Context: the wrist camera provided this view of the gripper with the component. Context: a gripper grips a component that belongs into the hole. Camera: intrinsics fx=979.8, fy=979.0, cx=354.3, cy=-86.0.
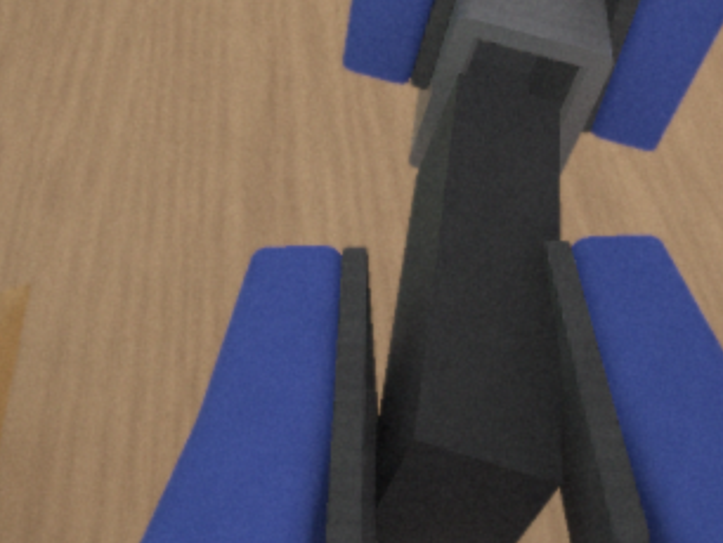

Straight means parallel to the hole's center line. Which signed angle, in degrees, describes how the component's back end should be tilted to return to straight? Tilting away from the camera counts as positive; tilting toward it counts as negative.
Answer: -2.5°
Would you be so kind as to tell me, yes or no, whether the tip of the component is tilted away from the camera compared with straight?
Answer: No
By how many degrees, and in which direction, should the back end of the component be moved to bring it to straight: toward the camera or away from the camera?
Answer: 2.5°, toward the camera
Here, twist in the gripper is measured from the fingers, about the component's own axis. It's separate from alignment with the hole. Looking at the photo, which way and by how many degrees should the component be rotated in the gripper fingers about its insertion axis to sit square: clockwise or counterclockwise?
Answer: counterclockwise, 17.4°
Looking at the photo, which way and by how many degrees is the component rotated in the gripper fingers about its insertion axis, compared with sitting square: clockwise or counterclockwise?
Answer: clockwise, 17.4°
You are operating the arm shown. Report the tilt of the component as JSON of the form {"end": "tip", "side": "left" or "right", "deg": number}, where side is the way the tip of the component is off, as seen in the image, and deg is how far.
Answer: {"end": "tip", "side": "right", "deg": 1.5}
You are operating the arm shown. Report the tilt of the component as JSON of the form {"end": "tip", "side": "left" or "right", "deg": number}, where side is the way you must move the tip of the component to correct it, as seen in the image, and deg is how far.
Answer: {"end": "tip", "side": "left", "deg": 1.5}
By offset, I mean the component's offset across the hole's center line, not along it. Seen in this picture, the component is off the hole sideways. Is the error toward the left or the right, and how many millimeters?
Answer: Toward the left, 2.4 mm
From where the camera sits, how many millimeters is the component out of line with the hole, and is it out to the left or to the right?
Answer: 2.4 mm, to the left
